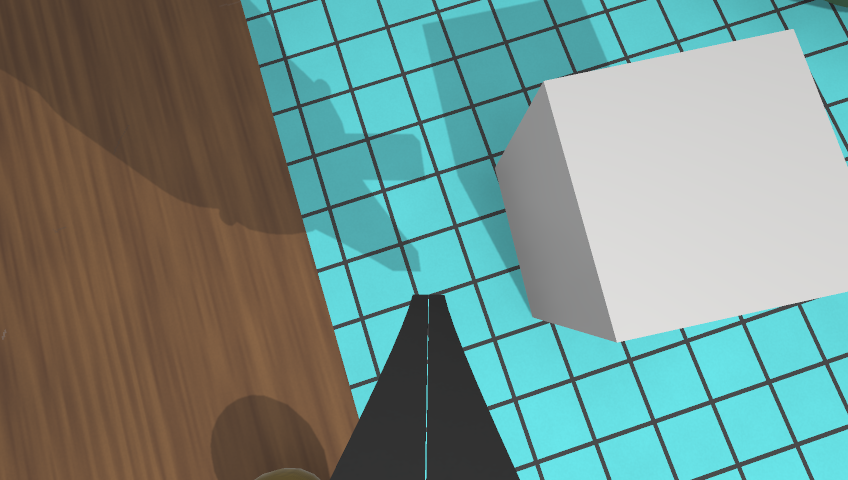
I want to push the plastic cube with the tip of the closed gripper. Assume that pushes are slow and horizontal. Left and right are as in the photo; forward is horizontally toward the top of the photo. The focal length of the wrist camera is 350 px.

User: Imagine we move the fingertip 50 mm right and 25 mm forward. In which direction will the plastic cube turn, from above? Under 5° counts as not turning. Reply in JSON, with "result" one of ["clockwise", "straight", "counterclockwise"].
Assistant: {"result": "straight"}

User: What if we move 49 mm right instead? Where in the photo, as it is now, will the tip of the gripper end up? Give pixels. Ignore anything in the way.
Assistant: [580, 301]

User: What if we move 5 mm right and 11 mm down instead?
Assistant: [444, 299]
